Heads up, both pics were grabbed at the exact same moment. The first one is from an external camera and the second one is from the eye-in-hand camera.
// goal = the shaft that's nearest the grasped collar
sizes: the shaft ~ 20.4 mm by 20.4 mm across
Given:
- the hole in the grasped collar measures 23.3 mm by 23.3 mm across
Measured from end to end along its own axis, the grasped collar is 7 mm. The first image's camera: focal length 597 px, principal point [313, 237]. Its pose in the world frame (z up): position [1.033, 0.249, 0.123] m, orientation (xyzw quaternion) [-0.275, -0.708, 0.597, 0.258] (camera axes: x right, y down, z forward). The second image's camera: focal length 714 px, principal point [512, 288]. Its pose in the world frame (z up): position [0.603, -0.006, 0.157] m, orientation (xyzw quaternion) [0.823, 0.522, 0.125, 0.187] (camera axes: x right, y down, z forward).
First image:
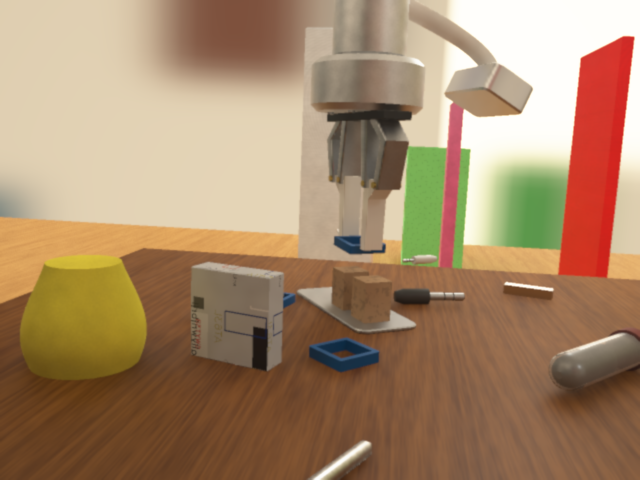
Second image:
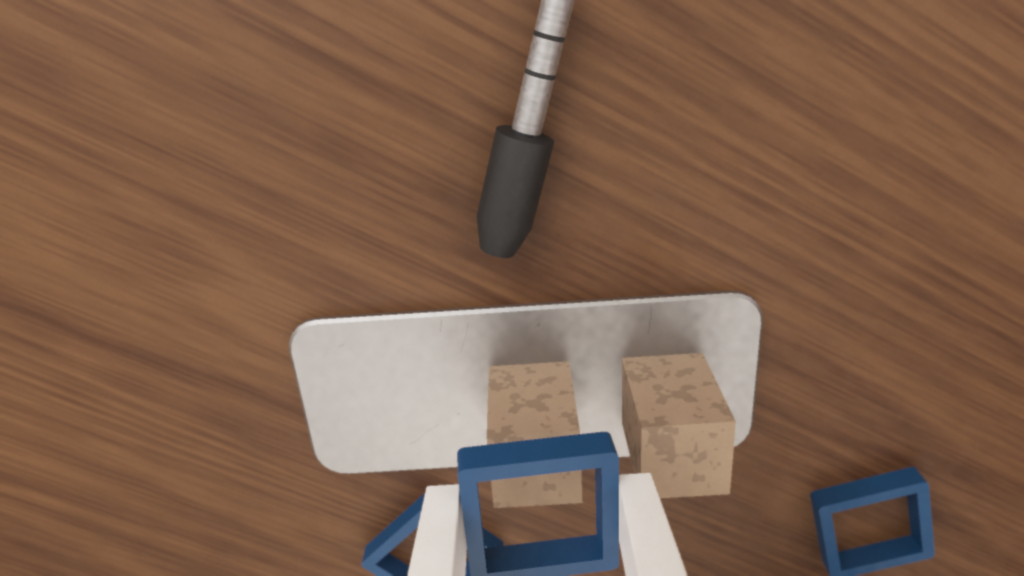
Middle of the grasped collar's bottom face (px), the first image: [359, 248]
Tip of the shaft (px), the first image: [350, 269]
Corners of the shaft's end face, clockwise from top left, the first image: [332, 267], [356, 265], [369, 271], [344, 272]
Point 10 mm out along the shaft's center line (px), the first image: [351, 256]
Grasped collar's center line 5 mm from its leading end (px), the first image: [359, 242]
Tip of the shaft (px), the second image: [535, 470]
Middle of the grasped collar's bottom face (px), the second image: [538, 498]
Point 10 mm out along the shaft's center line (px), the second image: [537, 502]
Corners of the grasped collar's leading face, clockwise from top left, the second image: [456, 447], [610, 429], [611, 544], [470, 561]
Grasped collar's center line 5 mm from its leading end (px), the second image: [541, 516]
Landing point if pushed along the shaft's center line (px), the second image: [534, 448]
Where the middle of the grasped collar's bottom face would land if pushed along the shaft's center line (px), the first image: [358, 268]

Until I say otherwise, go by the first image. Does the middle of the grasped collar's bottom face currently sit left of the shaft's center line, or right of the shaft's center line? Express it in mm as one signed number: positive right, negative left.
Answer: 5.5

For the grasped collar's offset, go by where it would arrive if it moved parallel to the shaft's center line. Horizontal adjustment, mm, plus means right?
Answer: -5.5 mm

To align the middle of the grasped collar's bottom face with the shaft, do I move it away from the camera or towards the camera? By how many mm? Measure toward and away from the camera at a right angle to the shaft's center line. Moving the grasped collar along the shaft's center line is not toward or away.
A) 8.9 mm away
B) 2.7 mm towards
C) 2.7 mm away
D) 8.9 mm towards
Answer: B

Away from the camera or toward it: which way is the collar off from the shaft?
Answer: away

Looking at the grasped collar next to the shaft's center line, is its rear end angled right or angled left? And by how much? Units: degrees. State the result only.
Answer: Right, 2°

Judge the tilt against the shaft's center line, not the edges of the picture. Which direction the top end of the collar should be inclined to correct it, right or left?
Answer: It should be inclined to the left.

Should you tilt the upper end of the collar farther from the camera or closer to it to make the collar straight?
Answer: farther

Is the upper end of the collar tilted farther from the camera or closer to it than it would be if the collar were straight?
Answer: closer

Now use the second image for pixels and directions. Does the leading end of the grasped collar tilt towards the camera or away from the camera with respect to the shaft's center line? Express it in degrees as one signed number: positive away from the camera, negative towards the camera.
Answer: 0
